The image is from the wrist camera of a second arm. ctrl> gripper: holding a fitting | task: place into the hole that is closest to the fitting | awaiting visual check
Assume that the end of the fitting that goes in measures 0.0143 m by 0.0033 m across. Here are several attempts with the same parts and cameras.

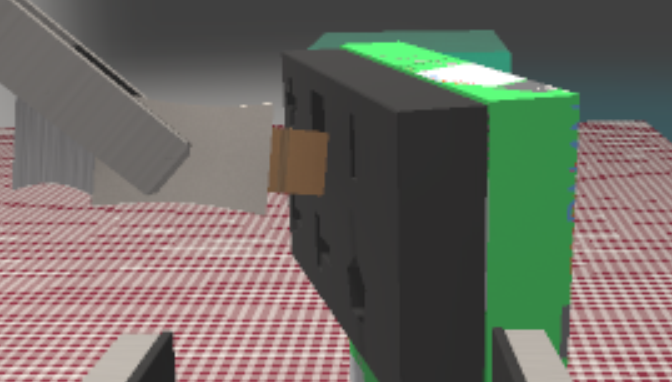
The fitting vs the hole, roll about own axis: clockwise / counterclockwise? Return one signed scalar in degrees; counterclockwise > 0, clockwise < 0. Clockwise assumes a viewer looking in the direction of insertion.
8.8
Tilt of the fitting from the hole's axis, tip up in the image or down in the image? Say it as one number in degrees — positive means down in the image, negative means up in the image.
8.8
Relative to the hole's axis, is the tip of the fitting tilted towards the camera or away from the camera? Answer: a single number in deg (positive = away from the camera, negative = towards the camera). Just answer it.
2.1
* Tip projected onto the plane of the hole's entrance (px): (346, 162)
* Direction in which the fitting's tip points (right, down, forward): [0.95, 0.05, 0.32]
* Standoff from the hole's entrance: 5.1 mm

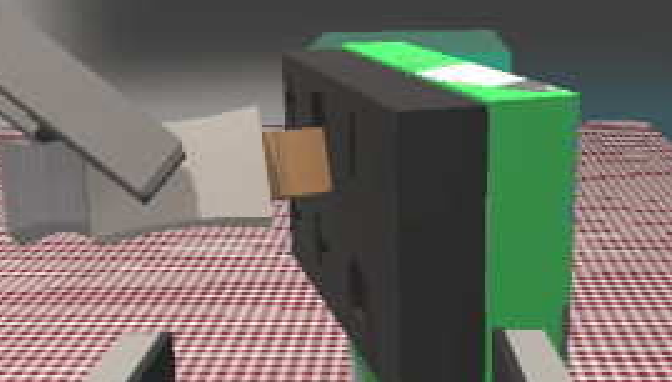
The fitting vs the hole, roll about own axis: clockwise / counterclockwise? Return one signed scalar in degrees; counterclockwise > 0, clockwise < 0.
27.0
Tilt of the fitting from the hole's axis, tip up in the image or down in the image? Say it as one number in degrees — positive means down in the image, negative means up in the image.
-1.4
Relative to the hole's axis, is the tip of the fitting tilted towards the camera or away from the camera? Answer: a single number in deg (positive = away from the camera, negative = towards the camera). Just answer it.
-3.9
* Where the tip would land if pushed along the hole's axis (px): (355, 158)
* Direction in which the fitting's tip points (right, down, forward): [0.97, -0.12, 0.20]
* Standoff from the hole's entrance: 6.6 mm

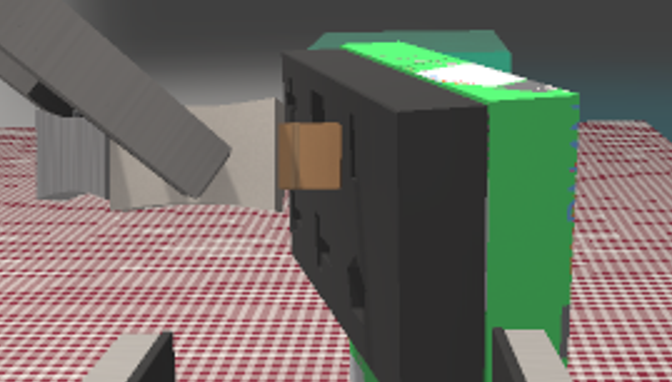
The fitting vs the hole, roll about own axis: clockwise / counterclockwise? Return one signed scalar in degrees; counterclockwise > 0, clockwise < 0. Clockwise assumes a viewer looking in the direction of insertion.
16.6
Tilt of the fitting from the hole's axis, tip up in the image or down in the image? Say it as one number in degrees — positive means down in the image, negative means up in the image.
4.4
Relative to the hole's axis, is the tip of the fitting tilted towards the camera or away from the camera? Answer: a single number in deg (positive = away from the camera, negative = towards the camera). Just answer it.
-20.8
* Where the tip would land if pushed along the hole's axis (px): (355, 155)
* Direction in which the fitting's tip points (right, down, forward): [1.00, 0.01, -0.08]
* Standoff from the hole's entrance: 3.1 mm

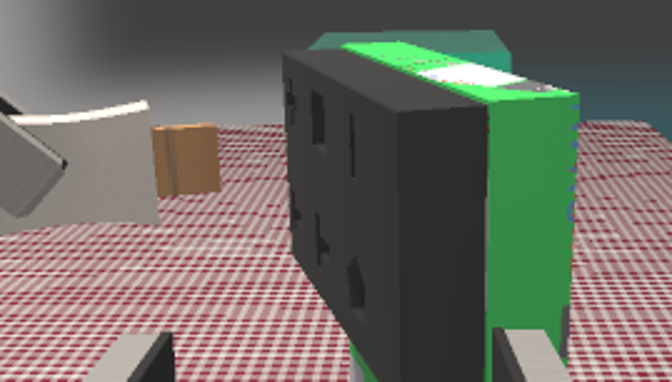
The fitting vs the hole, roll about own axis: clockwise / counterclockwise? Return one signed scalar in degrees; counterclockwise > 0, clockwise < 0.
0.0
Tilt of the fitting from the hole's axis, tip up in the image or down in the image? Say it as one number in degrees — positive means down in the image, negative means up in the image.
0.0
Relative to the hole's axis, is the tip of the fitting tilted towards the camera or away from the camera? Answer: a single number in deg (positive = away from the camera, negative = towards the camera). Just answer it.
0.0
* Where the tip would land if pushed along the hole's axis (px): (352, 146)
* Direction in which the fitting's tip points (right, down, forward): [0.96, -0.11, 0.27]
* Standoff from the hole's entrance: 29.6 mm

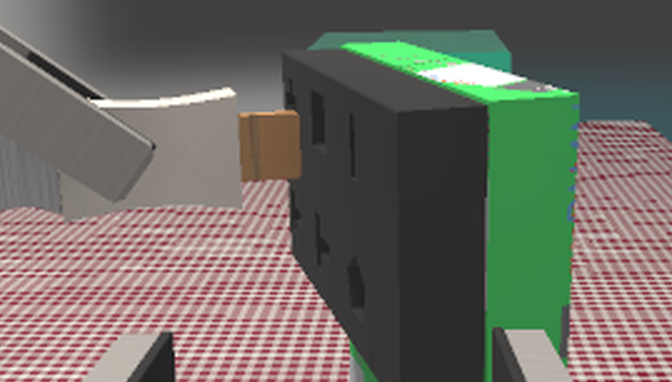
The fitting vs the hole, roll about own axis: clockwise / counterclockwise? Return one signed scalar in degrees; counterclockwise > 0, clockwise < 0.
0.0
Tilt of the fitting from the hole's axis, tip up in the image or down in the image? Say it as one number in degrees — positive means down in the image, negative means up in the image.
0.8
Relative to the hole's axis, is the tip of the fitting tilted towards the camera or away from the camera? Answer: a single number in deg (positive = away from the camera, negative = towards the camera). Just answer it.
-0.6
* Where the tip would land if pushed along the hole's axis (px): (351, 140)
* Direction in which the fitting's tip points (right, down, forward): [0.96, -0.09, 0.26]
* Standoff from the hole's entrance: 11.9 mm

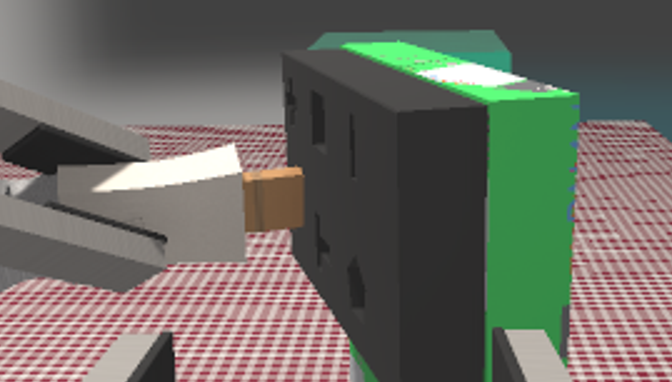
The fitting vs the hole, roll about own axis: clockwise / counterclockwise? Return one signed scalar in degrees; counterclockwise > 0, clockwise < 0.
-21.2
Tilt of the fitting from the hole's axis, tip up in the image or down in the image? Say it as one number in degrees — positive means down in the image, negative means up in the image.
-1.6
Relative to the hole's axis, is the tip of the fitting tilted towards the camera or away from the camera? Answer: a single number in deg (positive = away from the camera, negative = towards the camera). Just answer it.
-1.8
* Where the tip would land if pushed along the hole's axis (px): (353, 192)
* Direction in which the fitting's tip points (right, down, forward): [0.96, -0.13, 0.24]
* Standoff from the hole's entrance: 11.8 mm

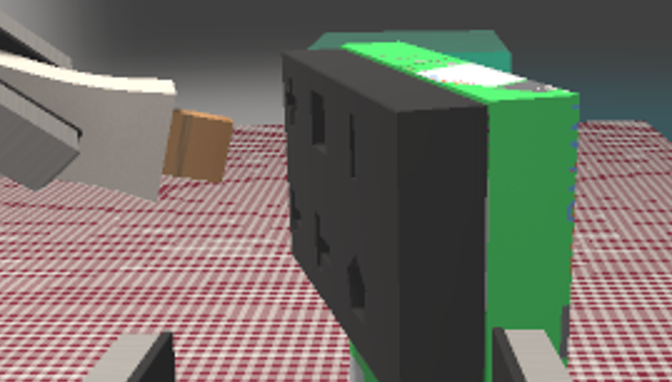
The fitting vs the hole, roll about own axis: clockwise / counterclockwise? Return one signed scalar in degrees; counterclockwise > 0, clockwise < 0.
-7.9
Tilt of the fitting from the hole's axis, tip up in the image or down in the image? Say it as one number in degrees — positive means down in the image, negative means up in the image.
13.3
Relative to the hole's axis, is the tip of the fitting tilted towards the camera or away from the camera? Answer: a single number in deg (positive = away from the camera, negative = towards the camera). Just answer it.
3.5
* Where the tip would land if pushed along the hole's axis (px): (345, 141)
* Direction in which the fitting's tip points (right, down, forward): [0.93, 0.12, 0.34]
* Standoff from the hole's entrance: 26.9 mm

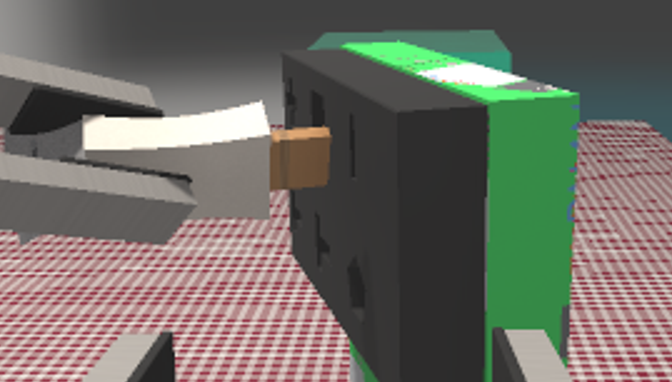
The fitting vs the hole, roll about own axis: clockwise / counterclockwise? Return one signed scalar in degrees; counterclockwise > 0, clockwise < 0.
-28.9
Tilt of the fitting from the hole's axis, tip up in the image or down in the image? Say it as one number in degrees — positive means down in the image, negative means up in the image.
-0.6
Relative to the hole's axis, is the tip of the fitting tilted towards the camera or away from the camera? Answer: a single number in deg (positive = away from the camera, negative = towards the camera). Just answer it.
-2.1
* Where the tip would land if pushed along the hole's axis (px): (353, 154)
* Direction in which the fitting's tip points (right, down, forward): [0.97, -0.11, 0.23]
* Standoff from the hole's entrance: 5.9 mm
